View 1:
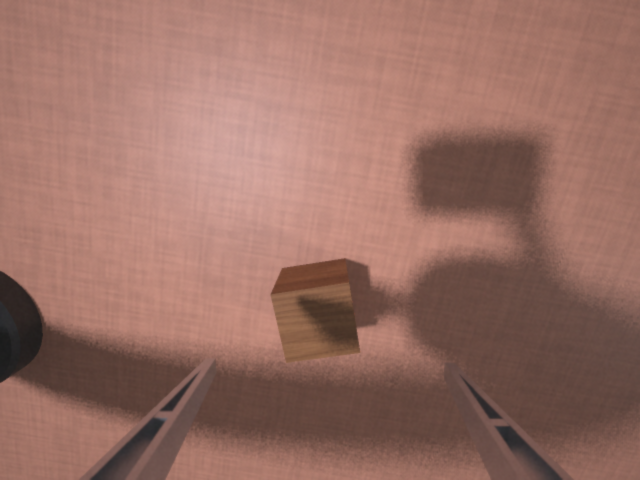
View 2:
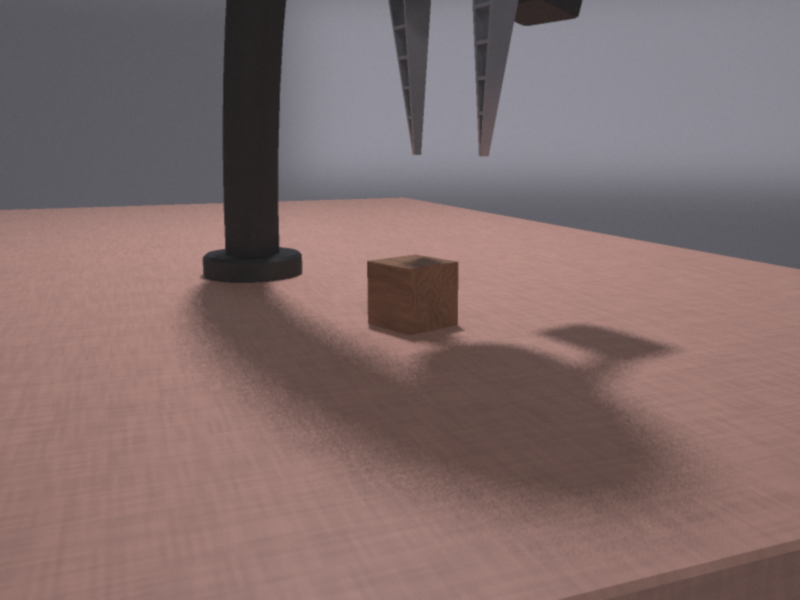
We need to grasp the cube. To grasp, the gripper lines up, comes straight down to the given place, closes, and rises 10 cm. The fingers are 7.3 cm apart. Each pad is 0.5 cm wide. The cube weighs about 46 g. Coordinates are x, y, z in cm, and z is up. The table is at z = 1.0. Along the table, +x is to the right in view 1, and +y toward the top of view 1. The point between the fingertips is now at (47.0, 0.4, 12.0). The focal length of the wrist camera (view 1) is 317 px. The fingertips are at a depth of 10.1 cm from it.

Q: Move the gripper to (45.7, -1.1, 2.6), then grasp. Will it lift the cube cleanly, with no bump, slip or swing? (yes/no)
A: yes

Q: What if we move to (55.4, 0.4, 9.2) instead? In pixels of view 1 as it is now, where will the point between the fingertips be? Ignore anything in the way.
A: (541, 327)

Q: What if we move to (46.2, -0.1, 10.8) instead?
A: (305, 356)

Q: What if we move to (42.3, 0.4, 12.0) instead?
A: (182, 364)

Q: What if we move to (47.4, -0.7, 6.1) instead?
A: (336, 312)
